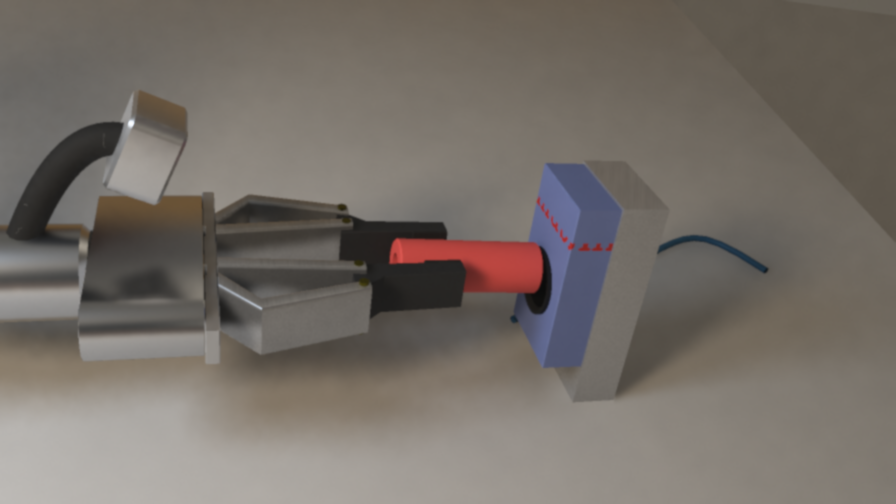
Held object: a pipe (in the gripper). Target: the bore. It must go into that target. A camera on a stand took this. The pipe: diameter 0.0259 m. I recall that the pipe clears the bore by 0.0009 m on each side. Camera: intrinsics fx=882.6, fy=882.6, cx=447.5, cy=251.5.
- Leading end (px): [532, 267]
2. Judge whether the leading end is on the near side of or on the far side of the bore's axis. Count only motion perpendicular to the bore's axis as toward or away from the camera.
Near side
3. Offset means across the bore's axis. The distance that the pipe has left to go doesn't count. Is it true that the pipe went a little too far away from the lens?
No
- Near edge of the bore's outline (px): [545, 280]
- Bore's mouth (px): [535, 280]
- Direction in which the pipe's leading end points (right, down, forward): [0.96, 0.02, 0.28]
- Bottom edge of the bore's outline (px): [535, 307]
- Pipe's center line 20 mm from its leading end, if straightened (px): [495, 268]
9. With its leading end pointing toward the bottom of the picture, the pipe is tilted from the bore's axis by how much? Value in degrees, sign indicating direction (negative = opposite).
2
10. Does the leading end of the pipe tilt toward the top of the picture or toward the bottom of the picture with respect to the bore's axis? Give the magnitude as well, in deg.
2° down
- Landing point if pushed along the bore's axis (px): [537, 267]
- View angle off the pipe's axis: 68°
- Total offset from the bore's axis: 7.8 mm
